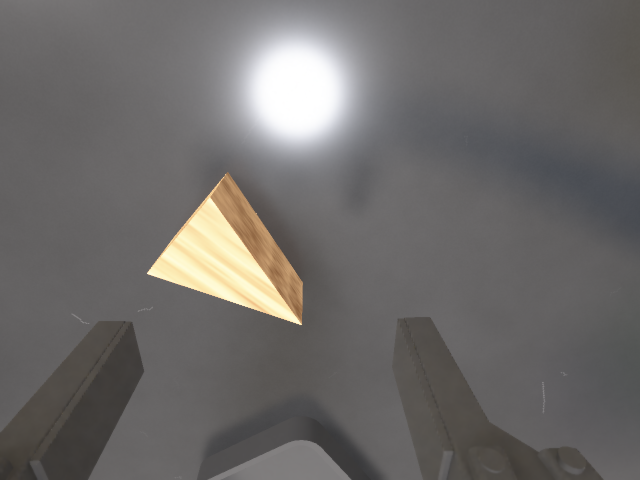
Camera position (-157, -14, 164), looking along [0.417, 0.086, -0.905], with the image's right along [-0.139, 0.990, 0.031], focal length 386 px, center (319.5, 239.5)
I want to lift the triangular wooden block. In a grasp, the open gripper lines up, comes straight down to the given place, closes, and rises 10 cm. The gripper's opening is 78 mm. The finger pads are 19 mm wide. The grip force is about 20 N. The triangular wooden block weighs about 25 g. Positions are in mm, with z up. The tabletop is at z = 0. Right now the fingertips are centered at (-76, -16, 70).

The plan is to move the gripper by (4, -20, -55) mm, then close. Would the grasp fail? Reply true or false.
false

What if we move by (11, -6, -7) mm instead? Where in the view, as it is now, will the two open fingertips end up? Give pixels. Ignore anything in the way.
(131, 357) and (366, 354)

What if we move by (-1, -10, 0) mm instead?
(102, 340) and (361, 336)

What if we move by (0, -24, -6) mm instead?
(68, 326) and (317, 323)

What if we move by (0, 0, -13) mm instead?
(154, 320) and (386, 317)

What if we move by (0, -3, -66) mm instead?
(188, 248) and (358, 247)

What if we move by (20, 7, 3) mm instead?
(161, 402) and (403, 397)

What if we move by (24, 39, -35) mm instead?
(271, 344) and (454, 341)

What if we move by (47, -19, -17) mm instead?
(112, 407) and (312, 404)
